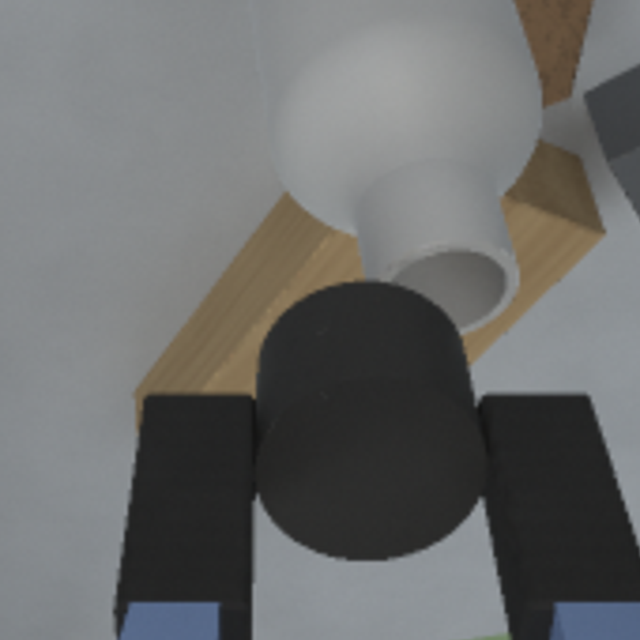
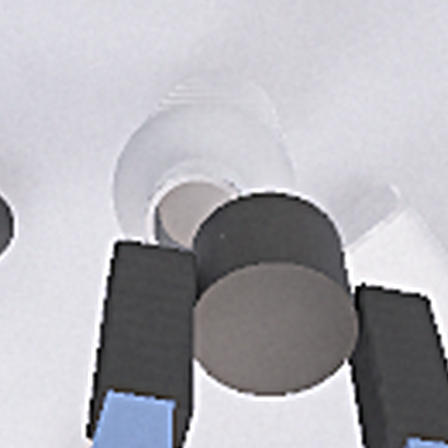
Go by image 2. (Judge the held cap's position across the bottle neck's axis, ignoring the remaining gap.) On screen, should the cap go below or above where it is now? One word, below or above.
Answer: above

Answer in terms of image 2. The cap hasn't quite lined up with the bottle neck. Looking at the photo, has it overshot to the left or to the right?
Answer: It has overshot to the right.

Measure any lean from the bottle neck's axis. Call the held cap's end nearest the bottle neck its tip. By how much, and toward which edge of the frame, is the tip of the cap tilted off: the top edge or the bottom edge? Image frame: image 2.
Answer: 19.5° toward the top edge

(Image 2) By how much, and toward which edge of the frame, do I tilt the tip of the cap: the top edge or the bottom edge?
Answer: 19.5° toward the bottom edge

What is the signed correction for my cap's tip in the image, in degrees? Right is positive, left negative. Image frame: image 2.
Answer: 2.1°

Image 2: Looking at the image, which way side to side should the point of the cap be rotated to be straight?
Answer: Right
